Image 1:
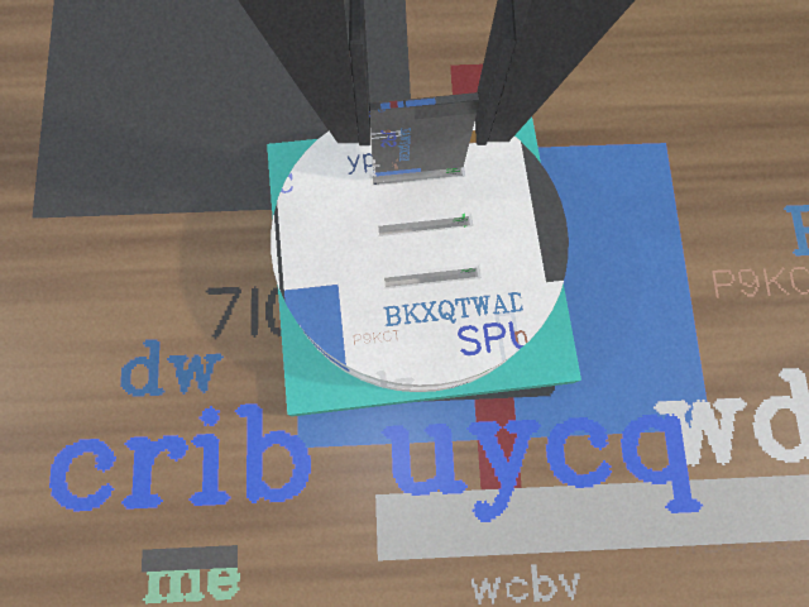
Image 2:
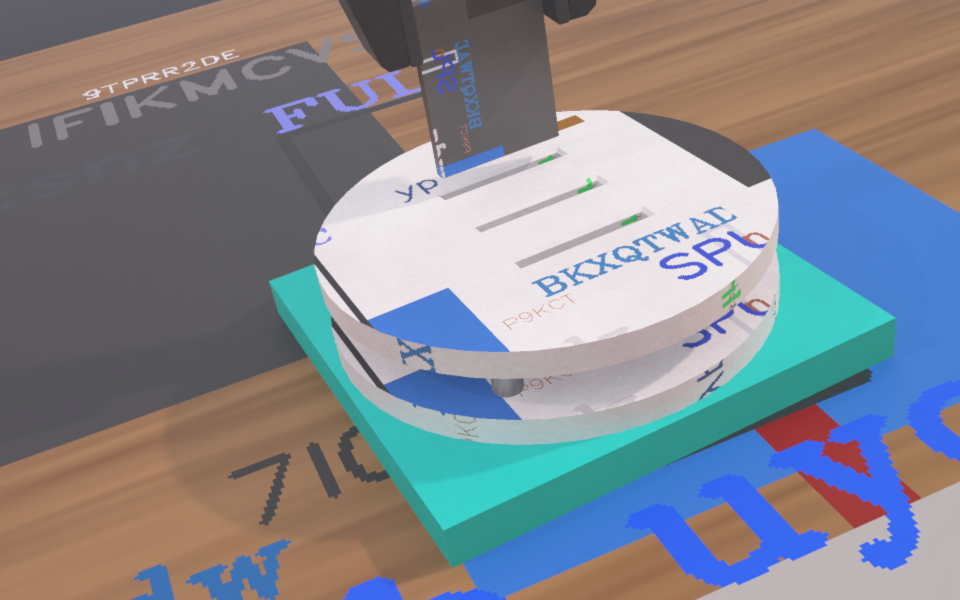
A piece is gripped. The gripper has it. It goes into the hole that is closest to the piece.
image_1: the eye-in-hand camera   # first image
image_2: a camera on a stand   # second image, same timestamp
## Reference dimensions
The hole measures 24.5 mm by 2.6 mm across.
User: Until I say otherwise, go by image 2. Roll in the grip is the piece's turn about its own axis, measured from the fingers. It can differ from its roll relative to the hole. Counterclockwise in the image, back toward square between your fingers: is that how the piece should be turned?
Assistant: No
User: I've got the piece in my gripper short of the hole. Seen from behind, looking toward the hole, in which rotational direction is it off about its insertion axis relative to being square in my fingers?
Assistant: Counter-clockwise
